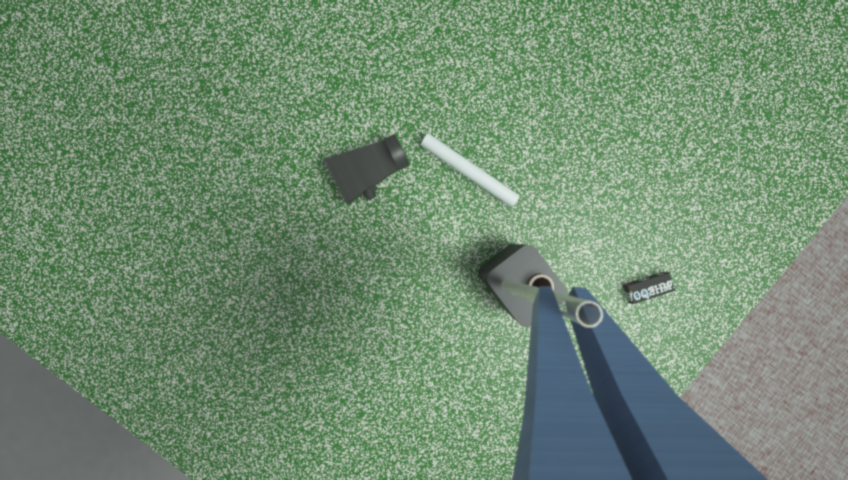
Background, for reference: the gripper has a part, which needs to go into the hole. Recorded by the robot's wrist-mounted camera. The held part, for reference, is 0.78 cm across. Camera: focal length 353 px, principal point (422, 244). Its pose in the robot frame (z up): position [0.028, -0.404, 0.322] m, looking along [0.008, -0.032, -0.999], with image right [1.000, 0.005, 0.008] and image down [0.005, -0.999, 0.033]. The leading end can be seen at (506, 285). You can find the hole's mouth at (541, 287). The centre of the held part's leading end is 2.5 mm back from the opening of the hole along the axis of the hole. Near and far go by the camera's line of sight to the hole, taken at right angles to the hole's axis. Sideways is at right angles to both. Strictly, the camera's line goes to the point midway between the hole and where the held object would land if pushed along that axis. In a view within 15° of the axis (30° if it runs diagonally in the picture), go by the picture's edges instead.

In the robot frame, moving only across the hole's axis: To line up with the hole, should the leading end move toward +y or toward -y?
-y

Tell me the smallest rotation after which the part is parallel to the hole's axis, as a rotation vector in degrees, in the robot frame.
[5, 5, 0]

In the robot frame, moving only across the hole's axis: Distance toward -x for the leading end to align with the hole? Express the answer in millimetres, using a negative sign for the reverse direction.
-27

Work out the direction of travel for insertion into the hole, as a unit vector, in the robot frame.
[0.00, 0.00, -1.00]

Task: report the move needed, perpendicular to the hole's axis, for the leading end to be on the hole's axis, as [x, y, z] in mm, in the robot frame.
[27.0, -1.8, 0.0]

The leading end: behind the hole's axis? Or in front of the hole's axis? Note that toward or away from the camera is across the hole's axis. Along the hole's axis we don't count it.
In front

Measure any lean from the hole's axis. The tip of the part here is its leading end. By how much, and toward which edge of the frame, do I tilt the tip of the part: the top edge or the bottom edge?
2° toward the top edge

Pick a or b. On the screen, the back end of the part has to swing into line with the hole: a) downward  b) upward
a

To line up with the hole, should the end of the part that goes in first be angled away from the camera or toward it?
toward

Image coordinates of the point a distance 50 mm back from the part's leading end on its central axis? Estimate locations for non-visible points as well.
(520, 289)

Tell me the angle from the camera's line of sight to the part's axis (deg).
10 deg

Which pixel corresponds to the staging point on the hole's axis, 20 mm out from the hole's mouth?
(551, 291)

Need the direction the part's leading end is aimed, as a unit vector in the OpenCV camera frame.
[0.07, 0.06, 1.00]

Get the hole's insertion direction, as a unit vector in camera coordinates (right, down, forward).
[-0.01, -0.03, 1.00]

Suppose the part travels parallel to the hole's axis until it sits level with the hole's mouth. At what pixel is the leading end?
(505, 284)

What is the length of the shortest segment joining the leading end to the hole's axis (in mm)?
27 mm
